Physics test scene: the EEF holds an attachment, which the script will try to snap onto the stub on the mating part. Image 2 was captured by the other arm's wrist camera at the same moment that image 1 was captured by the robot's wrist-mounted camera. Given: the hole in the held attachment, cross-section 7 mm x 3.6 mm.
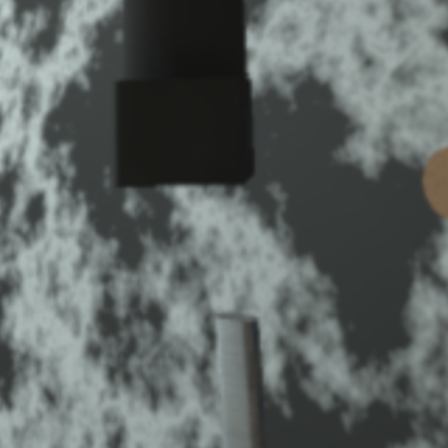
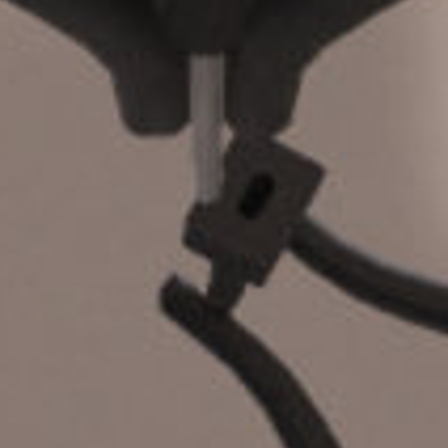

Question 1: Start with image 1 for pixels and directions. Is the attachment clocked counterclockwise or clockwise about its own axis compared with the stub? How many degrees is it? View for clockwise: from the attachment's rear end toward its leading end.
counterclockwise, 29.9°
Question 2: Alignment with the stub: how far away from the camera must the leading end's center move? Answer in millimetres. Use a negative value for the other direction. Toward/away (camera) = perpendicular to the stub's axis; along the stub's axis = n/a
4.0
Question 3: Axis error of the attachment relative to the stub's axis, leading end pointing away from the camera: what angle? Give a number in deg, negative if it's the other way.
-0.9
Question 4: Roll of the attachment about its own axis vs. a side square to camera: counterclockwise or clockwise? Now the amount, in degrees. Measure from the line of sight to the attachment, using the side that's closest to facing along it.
clockwise, 10.3°
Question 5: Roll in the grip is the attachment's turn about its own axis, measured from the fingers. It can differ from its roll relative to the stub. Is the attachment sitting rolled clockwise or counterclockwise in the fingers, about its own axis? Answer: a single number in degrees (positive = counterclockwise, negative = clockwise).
-10.2
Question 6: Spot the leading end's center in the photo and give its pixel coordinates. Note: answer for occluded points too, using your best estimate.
[187, 181]
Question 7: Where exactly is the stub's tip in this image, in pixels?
[236, 317]
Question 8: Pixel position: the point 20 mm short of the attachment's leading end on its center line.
[183, 30]
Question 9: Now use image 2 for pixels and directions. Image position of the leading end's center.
[255, 196]
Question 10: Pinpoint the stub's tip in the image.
[207, 176]
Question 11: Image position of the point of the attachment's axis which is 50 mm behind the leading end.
[235, 265]
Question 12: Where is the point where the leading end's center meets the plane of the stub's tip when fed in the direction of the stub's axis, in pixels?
[261, 161]
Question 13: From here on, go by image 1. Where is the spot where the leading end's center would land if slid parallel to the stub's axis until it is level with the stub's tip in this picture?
[196, 328]
